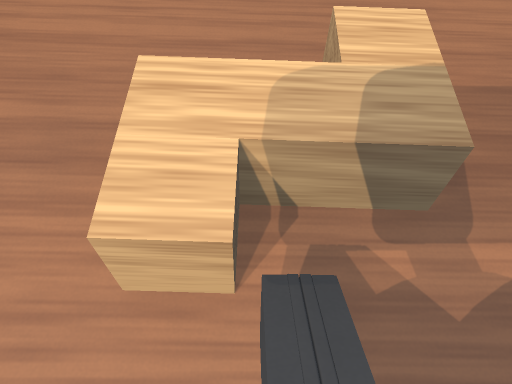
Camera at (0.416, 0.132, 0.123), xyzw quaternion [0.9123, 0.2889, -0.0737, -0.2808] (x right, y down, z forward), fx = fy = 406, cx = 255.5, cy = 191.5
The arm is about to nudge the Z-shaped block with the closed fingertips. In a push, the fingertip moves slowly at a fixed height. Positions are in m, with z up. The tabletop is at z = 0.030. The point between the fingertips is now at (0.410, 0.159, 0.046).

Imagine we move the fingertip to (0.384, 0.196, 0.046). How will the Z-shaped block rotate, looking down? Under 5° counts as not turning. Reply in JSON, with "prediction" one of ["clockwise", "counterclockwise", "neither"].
{"prediction": "neither"}

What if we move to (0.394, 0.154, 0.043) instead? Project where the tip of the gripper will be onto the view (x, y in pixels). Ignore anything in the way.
(217, 282)
